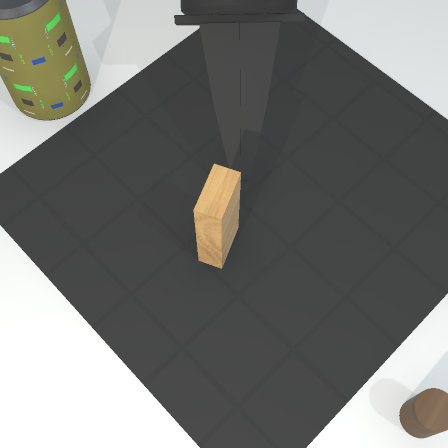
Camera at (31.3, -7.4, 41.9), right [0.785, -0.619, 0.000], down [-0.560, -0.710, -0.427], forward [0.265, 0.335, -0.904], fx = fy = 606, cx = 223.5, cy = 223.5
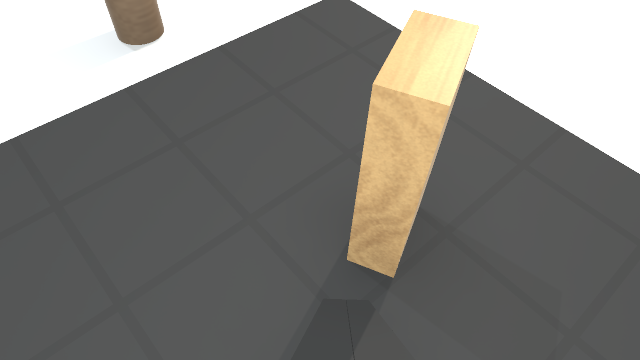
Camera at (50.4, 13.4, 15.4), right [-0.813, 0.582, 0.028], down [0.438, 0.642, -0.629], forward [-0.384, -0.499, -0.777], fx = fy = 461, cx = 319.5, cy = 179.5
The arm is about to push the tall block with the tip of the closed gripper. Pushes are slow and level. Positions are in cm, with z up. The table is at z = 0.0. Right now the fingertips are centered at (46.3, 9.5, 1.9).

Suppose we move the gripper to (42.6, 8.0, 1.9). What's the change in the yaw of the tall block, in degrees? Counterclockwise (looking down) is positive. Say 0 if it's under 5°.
25

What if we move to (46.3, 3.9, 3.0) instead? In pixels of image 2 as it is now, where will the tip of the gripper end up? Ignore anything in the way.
(247, 176)

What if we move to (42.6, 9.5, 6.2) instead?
(468, 176)
